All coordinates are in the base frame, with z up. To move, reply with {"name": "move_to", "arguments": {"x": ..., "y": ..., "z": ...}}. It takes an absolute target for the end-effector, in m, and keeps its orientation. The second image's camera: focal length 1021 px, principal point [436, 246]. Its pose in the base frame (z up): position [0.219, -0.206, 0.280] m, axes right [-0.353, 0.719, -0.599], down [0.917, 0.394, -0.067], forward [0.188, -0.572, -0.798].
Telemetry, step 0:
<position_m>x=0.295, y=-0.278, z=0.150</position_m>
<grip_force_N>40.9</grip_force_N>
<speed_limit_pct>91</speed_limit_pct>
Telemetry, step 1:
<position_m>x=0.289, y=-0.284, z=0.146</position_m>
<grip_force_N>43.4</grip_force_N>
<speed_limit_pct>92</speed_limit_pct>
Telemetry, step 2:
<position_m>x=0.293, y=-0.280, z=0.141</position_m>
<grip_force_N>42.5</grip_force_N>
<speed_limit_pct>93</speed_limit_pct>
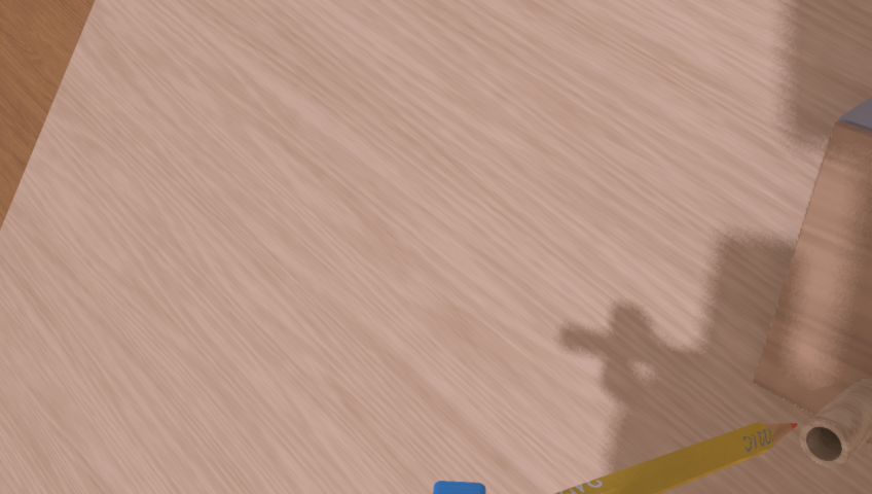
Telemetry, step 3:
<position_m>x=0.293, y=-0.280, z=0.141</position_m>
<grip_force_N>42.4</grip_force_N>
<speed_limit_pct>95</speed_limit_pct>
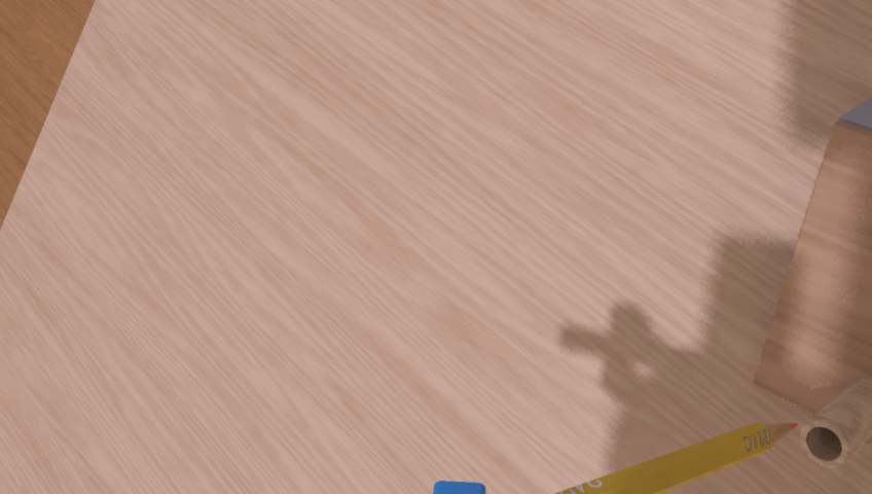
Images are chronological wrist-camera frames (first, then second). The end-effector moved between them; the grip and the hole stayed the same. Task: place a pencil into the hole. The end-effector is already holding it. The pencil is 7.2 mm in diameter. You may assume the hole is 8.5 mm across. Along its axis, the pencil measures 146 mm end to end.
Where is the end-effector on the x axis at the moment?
0.293
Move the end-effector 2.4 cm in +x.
{"name": "move_to", "arguments": {"x": 0.317, "y": -0.280, "z": 0.141}}
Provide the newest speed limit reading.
95%
